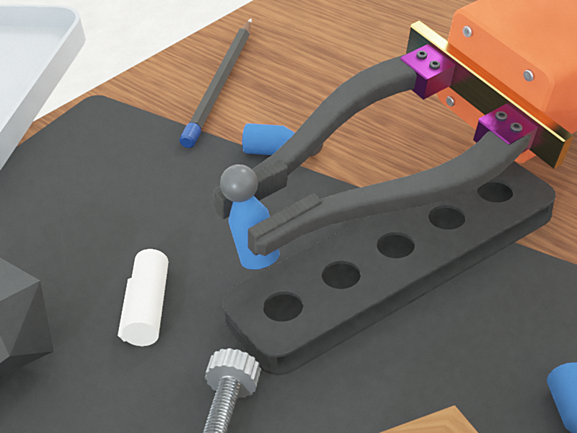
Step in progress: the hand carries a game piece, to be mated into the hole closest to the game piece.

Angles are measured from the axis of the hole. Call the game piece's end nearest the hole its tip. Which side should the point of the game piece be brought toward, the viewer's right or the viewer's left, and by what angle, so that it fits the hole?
The viewer's left, 8°
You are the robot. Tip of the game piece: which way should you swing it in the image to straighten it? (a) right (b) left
b
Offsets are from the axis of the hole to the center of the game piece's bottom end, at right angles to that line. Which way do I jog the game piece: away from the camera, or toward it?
toward
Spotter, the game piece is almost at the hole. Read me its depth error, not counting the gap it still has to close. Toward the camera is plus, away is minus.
-4.8 mm
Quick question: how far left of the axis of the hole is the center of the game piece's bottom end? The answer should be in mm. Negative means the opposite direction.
6.4
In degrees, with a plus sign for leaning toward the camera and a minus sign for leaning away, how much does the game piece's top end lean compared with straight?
-12°
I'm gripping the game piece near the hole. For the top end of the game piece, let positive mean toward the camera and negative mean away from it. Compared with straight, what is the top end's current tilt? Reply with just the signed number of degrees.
-12
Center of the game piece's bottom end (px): (260, 258)
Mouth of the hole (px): (283, 306)
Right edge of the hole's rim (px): (303, 303)
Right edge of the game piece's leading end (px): (278, 254)
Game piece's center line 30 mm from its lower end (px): (240, 189)
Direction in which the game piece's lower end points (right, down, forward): [0.22, 0.84, 0.49]
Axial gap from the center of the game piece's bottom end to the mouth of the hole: 22.5 mm
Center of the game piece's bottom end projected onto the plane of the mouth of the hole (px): (265, 299)
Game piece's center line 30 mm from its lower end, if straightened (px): (252, 197)
